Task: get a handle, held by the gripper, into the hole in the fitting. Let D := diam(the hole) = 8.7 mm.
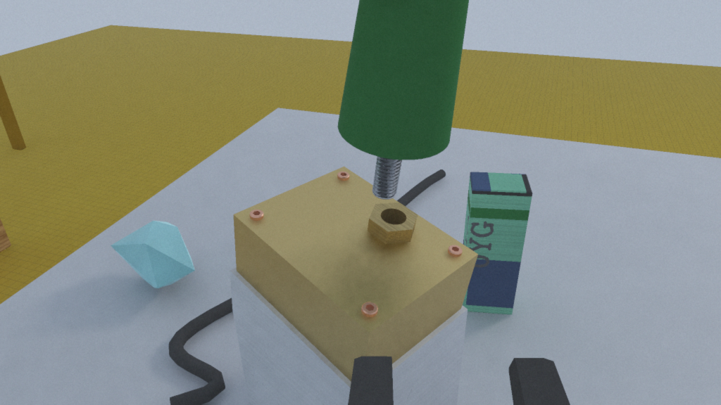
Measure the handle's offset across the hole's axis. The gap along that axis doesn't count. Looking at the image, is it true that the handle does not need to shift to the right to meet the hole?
No
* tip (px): [384, 193]
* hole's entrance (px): [393, 216]
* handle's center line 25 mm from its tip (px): [394, 124]
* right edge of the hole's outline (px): [406, 218]
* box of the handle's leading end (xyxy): [372, 186, 395, 200]
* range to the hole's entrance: 17.5 cm
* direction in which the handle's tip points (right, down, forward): [-0.10, 0.80, 0.59]
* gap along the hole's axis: 9 mm
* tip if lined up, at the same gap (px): [397, 194]
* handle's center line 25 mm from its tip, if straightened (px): [394, 124]
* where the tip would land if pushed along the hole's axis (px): [380, 215]
